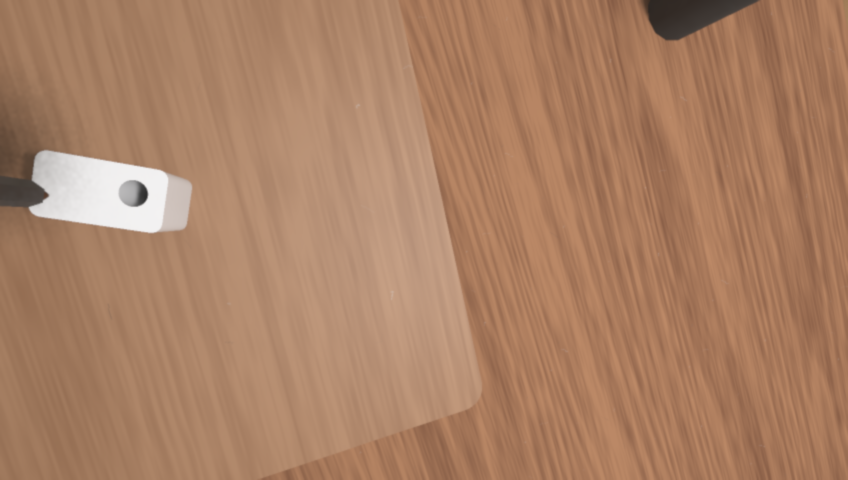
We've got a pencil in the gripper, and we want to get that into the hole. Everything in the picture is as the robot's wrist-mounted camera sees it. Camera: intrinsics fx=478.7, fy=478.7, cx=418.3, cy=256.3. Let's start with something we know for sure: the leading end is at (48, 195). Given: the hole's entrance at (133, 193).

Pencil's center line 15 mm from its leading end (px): (21, 193)
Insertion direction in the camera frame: [-0.23, -0.07, 0.97]
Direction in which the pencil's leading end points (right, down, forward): [-0.23, -0.07, 0.97]
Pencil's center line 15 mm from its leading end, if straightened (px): (21, 193)
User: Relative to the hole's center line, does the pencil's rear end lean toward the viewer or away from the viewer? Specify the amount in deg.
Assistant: 0°
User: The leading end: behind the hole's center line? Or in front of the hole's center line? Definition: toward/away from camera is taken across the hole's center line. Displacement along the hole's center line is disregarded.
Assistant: In front
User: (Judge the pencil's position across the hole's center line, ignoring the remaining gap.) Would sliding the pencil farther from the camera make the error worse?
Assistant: No
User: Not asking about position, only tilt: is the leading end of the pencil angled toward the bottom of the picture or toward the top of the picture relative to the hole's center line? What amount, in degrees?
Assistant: 0°
